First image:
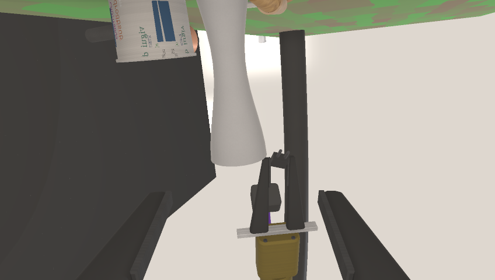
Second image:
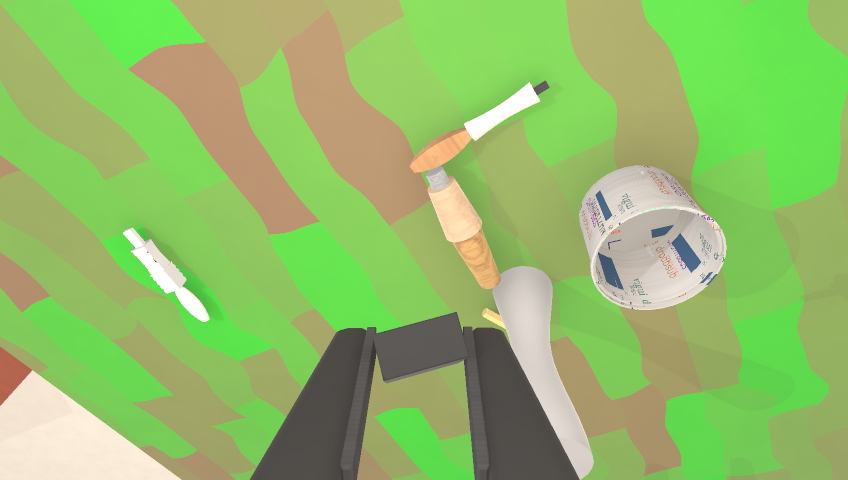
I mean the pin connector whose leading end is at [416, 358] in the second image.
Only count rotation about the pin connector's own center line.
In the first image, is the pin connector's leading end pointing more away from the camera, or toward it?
Toward

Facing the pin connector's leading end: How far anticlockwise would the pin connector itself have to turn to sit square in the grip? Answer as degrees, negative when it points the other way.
15

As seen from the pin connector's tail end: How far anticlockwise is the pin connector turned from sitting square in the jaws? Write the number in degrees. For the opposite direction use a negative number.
15

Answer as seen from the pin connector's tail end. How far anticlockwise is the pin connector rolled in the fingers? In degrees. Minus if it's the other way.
15
